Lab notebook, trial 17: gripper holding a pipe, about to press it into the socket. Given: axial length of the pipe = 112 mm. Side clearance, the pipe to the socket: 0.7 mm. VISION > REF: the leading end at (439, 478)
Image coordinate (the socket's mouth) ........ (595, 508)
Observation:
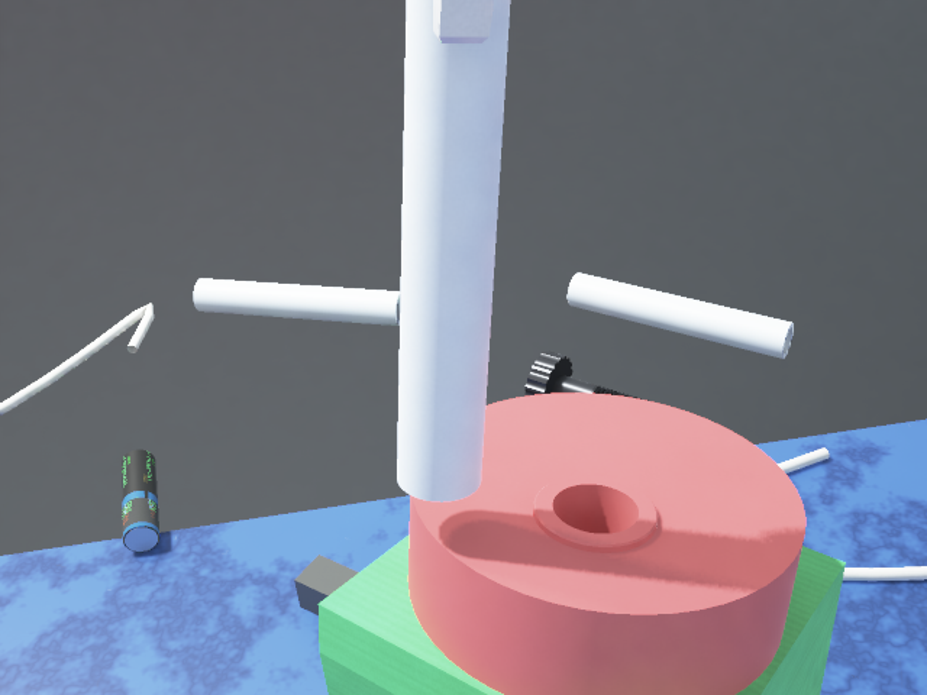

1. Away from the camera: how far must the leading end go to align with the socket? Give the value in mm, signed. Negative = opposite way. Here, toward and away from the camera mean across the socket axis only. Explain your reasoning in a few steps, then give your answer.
Leading end at (439, 478), socket at (595, 508)
Gap along the axis ≈ 11.2 mm
Pushed straight in, it lands at (437, 522)
Its miss has a component of 27.8 px closer to the camera
Scale that way ≈ 2.63 px/mm
Offset = 27.8 / 2.63 = 10.6 mm
=> +10.6
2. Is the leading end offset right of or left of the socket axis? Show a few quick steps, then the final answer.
Leading end at (439, 478), socket at (595, 508)
Gap along the axis ≈ 11.2 mm
Pushed straight in, it lands at (437, 522)
Its miss has a component of 156.7 px left
Scale that way ≈ 4.58 px/mm
Offset = 156.7 / 4.58 = 34.2 mm
=> Left
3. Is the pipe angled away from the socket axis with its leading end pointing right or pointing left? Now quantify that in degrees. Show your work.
Leading end at (439, 478)
50 mm back along its center line: (448, 256)
If it were straight, that would be at (448, 256)
The difference has a component of 0.0 px right
At about 5.24 px/mm, that's 0.0 / 5.24 = 0.0 mm
Its back end leans asin(0.0 / 50) = 0° that way
=> 0°
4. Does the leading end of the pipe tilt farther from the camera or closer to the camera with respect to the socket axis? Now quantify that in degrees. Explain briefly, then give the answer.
If it were straight, the pipe would be seen about 57° from end-on
It's seen about 57° from end-on
Its back end leans 57 - 57 = 0°
=> 0°
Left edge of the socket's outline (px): (552, 504)
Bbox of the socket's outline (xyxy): [552, 484, 638, 533]
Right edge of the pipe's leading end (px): (481, 481)
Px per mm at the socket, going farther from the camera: 2.6
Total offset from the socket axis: 35.8 mm
